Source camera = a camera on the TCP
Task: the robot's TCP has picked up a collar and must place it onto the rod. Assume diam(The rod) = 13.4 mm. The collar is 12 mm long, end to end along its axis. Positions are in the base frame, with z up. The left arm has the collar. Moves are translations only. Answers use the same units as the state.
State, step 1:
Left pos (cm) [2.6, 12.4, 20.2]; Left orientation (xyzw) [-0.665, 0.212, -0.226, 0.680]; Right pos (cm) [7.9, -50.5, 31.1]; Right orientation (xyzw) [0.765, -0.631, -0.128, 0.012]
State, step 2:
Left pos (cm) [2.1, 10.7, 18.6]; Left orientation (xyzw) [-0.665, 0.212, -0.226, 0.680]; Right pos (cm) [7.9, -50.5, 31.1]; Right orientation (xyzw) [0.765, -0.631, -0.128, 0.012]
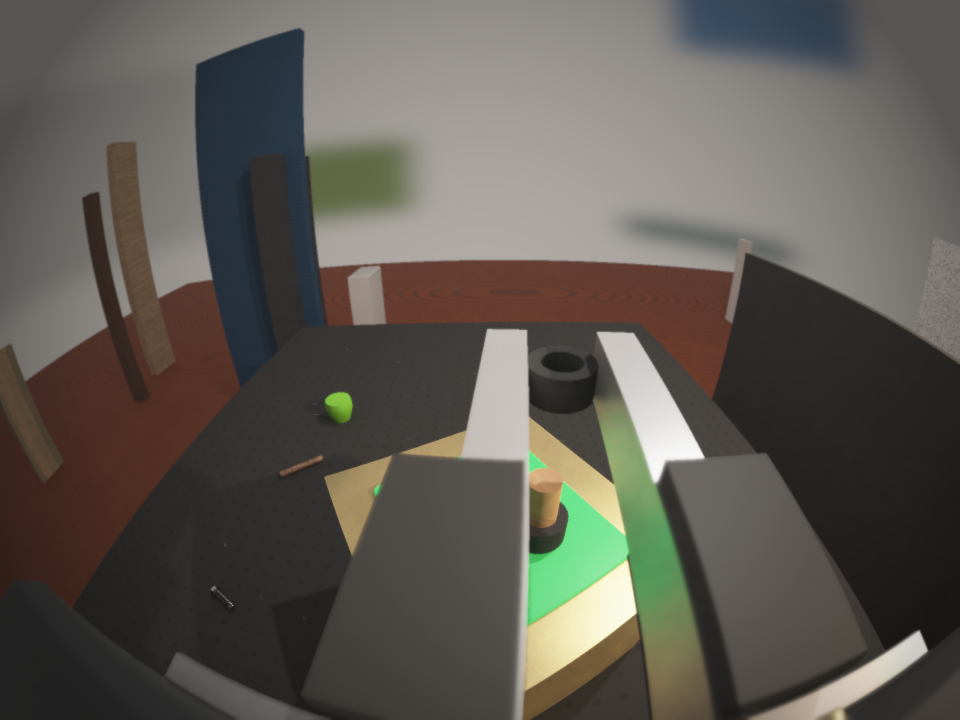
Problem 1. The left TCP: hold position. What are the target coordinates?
[2.1, 10.7, 18.6]
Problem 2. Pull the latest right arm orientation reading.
[0.765, -0.631, -0.128, 0.012]
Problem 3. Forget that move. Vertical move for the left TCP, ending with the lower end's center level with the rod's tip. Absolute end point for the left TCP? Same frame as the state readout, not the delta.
[2.1, 10.7, 15.2]
